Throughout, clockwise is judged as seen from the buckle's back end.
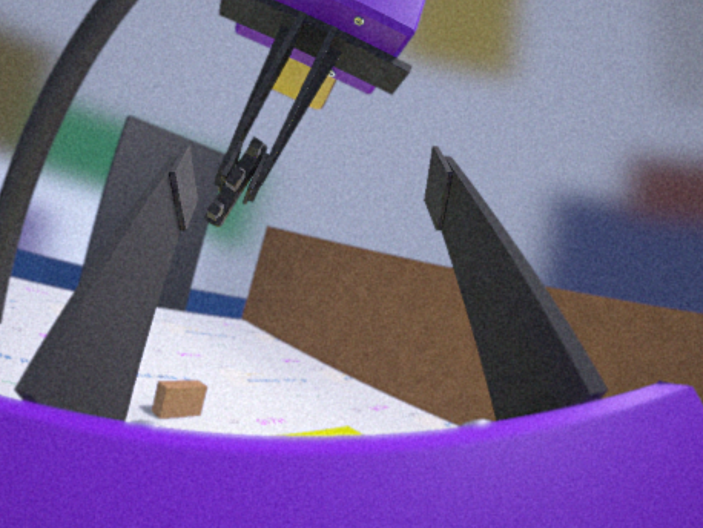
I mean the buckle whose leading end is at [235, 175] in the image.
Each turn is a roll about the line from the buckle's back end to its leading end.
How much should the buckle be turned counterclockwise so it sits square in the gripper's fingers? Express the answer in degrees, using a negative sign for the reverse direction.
-7.4
